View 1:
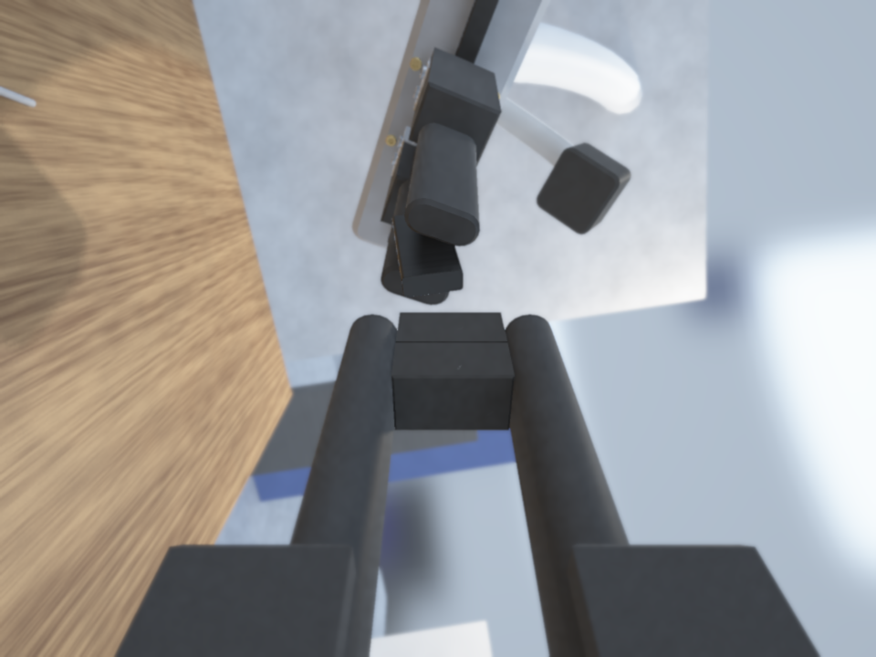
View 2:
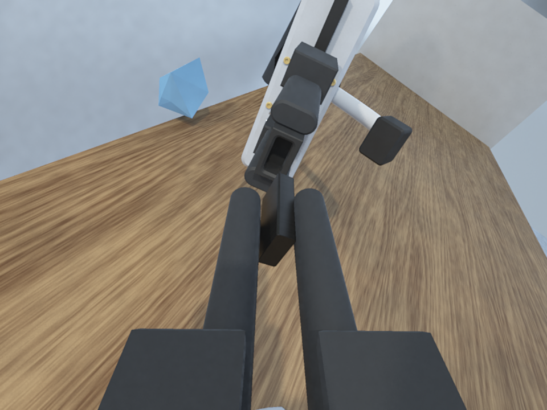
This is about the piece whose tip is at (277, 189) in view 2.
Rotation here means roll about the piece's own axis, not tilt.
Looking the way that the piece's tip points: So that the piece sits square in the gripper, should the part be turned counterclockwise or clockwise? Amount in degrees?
Counterclockwise, 23 degrees

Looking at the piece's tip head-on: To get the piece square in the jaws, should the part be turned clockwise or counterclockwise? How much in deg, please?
Clockwise, 23 degrees
